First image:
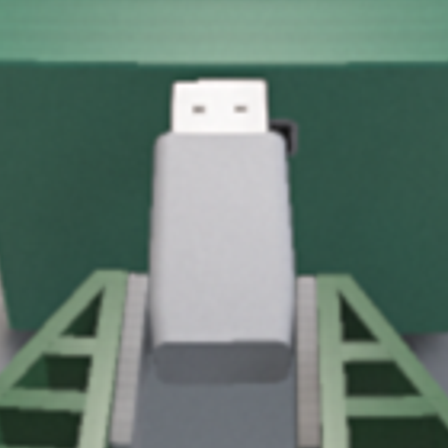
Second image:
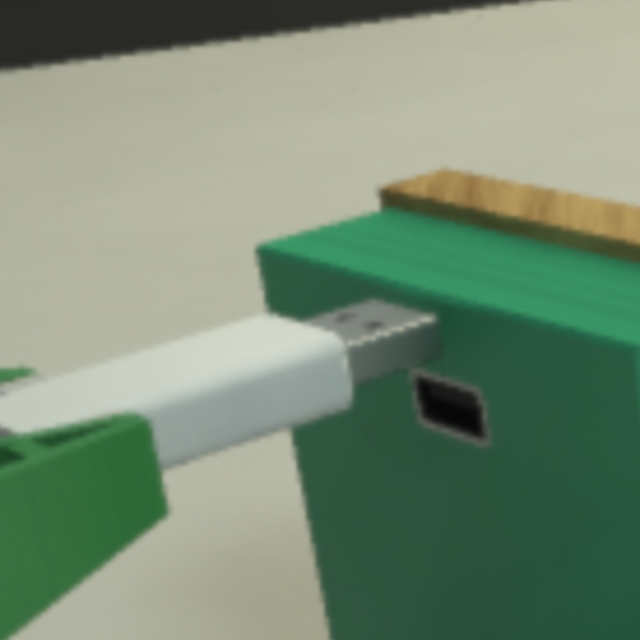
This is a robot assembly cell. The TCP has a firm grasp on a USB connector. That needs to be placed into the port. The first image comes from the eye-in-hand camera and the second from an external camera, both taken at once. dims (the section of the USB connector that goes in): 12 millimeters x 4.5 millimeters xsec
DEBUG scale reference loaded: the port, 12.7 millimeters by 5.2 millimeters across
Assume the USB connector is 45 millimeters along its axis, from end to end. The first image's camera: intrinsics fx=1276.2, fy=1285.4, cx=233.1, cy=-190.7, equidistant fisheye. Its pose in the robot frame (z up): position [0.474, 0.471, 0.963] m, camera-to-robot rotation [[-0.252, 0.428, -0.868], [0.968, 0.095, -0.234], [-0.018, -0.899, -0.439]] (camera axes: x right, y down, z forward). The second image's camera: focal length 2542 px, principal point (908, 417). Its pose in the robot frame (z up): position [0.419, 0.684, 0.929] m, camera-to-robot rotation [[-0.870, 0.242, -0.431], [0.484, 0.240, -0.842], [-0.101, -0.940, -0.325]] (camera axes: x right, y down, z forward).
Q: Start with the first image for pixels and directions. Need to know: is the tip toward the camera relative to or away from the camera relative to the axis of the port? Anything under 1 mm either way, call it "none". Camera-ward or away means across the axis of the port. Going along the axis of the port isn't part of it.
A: Toward
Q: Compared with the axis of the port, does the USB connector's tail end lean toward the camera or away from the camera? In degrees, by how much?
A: 0°
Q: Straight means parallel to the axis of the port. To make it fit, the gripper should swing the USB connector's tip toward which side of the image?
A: Right
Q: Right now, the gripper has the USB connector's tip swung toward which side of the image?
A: Left
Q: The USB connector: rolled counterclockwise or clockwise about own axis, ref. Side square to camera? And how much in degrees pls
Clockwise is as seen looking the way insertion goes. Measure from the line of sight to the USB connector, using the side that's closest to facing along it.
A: 0°
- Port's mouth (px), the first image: (245, 138)
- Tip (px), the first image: (219, 95)
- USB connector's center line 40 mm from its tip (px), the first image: (222, 325)
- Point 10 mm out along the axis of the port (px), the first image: (243, 188)
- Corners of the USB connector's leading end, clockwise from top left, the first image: (173, 81), (265, 80), (265, 107), (174, 108)
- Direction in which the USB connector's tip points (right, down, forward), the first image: [-0.02, -0.43, 0.90]
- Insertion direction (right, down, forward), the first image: [0.02, -0.44, 0.90]
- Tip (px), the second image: (409, 327)
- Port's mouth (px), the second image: (450, 407)
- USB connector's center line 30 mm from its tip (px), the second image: (148, 410)
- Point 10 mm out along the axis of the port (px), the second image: (367, 435)
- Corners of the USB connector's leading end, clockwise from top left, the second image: (373, 298), (438, 315), (445, 357), (380, 338)
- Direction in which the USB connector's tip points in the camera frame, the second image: [0.71, -0.29, 0.64]
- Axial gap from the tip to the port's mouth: 1.4 mm
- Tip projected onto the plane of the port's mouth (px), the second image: (420, 324)
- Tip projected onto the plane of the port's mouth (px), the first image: (220, 88)
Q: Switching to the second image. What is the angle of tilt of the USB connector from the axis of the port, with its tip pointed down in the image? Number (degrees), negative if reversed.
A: 0
